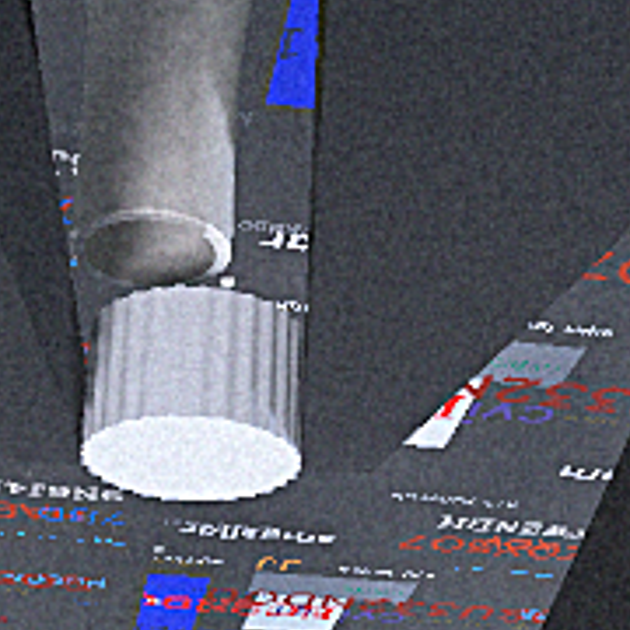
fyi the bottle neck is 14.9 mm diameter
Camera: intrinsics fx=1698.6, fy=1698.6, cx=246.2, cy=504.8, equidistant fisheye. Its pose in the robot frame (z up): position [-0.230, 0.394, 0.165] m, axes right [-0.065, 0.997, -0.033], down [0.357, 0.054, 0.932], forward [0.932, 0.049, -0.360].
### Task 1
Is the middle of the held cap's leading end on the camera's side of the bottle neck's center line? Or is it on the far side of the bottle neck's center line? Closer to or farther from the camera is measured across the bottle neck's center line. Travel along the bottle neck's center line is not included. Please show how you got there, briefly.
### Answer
Leading end at [197, 336], bottle neck at [150, 253]
Gap along the axis ≈ 7.7 mm
Pushed straight on, it lands at [200, 262]
Its miss has a component of 6.5 px away from the camera
Scale that way ≈ 5.31 px/mm
Offset = 6.5 / 5.31 = 1.2 mm
Final answer: far side
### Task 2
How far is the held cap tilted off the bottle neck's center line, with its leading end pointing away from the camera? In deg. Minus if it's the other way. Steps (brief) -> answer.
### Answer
If it were straight, the held cap would be seen about 63° from end-on
It's seen about 63° from end-on
Its back end leans 63 - 63 = 0°
Final answer: 0
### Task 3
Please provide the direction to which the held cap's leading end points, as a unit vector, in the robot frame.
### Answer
[0.00, 0.00, -1.00]
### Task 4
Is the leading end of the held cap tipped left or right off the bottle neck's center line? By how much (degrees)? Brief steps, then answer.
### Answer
Leading end at [197, 336]
10 mm back along its center line: [191, 438]
If it were straight, that would be at [192, 438]
The difference has a component of 0.1 px left
At about 11.36 px/mm, that's 0.1 / 11.36 = 0.0 mm
Its back end leans asin(0.0 / 10) = 0° that way
Final answer: 0°
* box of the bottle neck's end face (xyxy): [69, 211, 230, 291]
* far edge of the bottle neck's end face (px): [148, 291]
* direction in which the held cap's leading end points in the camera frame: [0.03, -0.93, 0.36]
